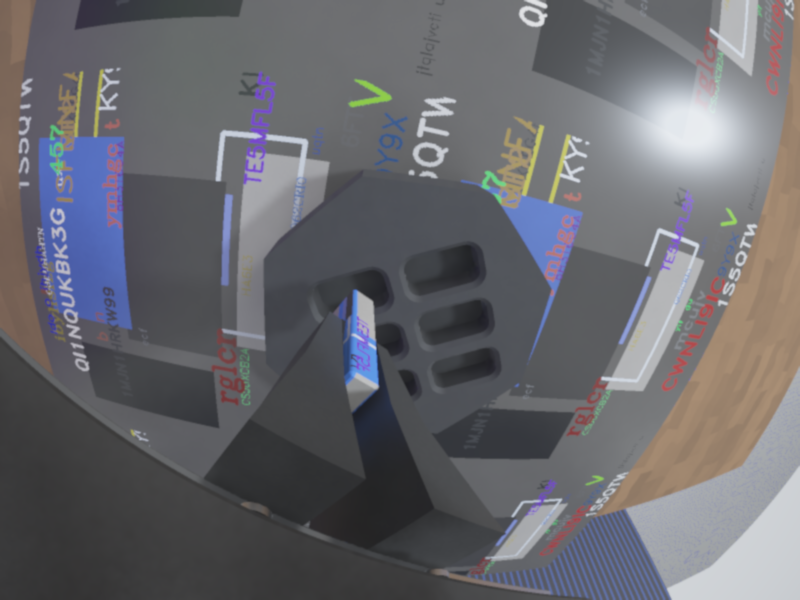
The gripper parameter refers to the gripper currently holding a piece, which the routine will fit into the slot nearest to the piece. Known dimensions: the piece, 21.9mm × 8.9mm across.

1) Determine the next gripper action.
Turn the piece 36° clockwise, as seen from its rear end. Then slide it straight in.
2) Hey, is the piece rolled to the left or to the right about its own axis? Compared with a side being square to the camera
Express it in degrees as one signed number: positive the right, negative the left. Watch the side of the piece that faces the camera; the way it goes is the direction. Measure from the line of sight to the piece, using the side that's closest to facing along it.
+33
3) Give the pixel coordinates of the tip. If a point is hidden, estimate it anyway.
[345, 316]
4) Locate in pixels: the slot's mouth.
[350, 297]
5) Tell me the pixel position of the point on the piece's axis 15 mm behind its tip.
[343, 340]
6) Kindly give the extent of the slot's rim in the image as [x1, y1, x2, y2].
[308, 268, 392, 324]
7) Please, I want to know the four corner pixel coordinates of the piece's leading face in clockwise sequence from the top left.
[354, 290], [370, 301], [336, 340], [320, 330]
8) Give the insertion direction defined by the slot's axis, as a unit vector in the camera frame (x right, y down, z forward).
[-0.07, -0.43, 0.90]
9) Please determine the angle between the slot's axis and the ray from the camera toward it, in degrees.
25°
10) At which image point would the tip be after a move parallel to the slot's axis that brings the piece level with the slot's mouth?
[347, 297]
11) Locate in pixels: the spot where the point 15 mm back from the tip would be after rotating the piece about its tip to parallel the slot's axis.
[342, 338]
